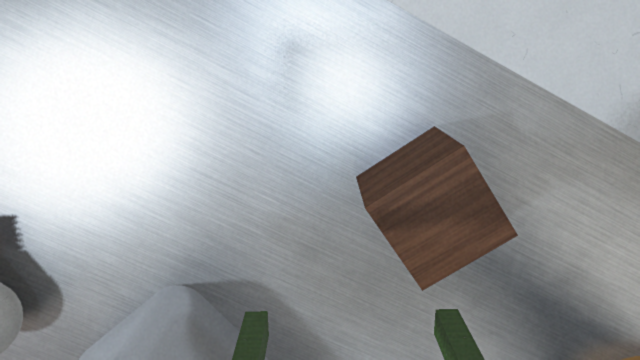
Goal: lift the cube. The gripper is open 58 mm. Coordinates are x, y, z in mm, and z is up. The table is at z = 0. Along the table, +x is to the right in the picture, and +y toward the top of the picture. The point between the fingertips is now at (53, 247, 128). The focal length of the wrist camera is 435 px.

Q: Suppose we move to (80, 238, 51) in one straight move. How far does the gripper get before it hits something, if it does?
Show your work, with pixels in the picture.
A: Path of the gripper's tip: (351, 320) to (392, 248)
Height above the table: 128 mm to 51 mm
After 76 mm, a finger hits the cube at (449, 245).
Answer: About 76 mm

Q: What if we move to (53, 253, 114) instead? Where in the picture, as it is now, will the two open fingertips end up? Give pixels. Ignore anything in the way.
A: (271, 285) and (424, 284)

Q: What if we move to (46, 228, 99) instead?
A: (260, 321) and (396, 320)
